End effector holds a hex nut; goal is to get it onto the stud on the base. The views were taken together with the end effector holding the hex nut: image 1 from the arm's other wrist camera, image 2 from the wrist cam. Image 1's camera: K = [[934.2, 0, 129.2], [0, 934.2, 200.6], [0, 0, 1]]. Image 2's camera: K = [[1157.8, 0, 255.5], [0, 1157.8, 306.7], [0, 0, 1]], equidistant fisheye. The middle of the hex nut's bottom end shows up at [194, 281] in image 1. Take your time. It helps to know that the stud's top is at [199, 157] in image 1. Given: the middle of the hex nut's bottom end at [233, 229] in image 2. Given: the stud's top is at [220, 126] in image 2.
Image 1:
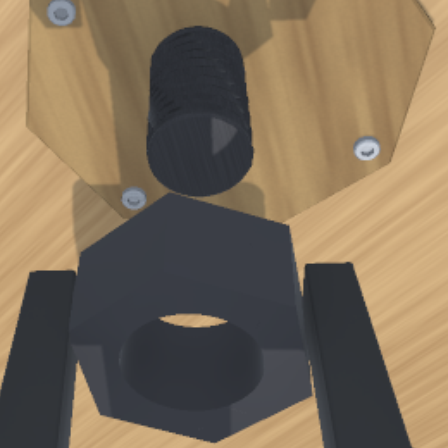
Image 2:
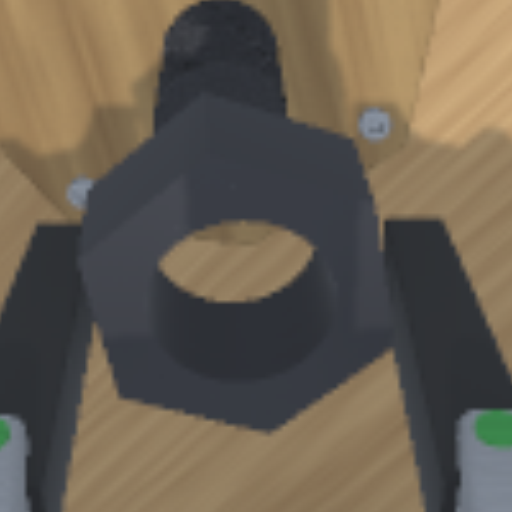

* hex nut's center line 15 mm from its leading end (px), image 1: [191, 354]
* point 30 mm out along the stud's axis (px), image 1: [203, 270]
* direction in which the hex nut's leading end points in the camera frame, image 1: [0.08, -0.63, 0.77]
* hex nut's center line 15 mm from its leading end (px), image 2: [240, 295]
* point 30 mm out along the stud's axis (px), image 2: [222, 225]
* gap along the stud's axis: 32.0 mm
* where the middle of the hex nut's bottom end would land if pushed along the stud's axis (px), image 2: [230, 123]
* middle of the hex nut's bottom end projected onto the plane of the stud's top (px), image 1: [192, 159]
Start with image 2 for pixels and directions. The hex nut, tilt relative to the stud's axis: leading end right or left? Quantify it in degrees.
left, 2°
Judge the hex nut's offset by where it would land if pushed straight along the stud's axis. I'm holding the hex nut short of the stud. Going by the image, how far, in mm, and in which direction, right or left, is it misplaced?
1.4 mm, right
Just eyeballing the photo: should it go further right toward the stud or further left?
It should go further left.
